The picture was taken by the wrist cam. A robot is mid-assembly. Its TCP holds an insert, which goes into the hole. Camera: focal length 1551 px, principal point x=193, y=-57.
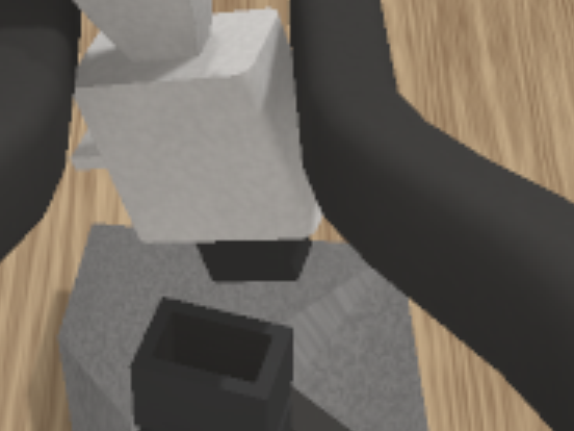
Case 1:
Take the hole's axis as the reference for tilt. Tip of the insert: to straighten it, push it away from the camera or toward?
Away

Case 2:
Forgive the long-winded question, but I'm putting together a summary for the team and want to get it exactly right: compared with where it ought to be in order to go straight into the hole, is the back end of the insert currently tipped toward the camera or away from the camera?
Away

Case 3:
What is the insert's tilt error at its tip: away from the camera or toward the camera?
The tip is off by 6° toward the camera.

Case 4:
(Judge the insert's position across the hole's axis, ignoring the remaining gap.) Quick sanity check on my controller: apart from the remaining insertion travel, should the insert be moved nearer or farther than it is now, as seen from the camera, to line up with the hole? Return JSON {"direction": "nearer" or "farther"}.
{"direction": "nearer"}

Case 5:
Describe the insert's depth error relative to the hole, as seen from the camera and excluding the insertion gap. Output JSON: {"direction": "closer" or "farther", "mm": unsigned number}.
{"direction": "farther", "mm": 4.7}

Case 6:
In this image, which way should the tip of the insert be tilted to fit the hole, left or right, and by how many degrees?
Left, 18 degrees

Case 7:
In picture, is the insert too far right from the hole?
Yes

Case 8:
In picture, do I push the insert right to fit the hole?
No
